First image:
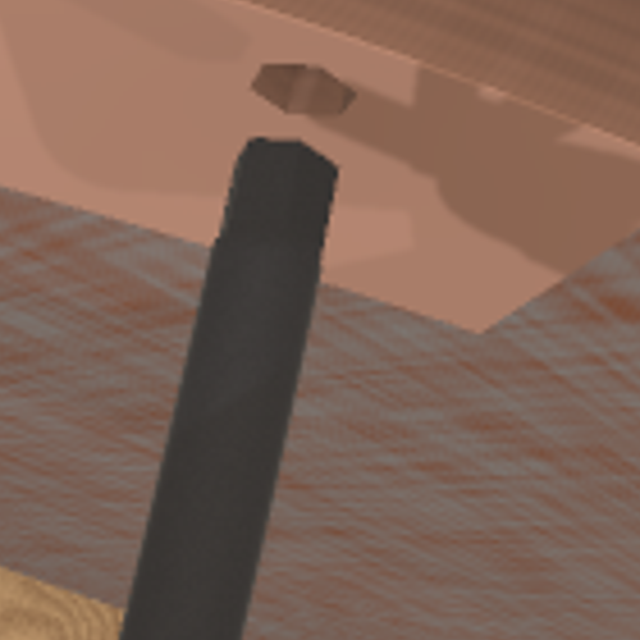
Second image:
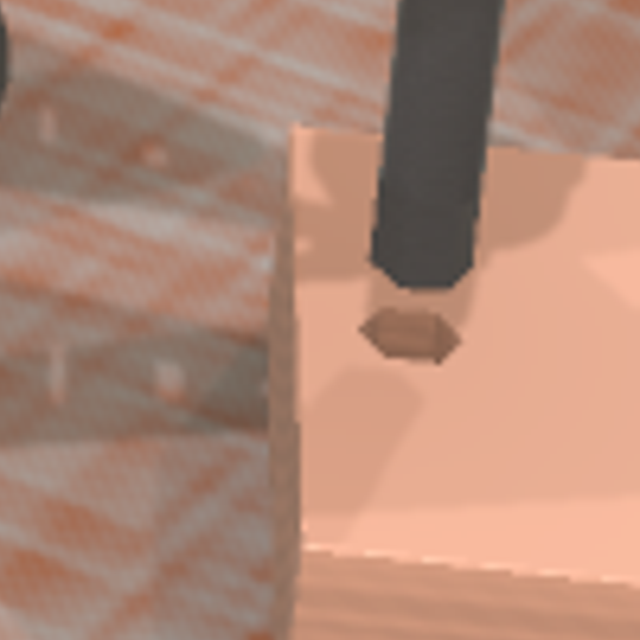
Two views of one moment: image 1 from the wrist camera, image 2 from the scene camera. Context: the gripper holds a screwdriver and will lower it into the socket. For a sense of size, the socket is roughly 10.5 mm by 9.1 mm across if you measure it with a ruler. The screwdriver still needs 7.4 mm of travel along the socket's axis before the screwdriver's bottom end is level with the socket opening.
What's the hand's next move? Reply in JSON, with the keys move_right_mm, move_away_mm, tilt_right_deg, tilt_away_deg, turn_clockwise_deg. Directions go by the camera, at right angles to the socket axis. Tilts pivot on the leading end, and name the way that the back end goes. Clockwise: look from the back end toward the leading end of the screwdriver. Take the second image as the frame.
{"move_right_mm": 0.0, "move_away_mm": 0.0, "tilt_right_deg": 1, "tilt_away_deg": 0, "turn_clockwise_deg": 2}
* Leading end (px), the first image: [287, 159]
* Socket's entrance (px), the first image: [302, 90]
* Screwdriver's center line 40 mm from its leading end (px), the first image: [192, 588]
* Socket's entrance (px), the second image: [411, 335]
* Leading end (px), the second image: [420, 270]
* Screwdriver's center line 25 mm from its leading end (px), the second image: [446, 43]
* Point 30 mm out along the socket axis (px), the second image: [447, 65]
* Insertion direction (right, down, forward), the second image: [-0.05, 0.91, 0.41]
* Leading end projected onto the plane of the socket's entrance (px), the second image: [411, 335]
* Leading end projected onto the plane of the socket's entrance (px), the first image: [302, 90]
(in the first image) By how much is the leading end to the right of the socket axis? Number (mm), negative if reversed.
0
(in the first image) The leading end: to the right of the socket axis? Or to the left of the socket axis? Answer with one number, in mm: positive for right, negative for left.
0
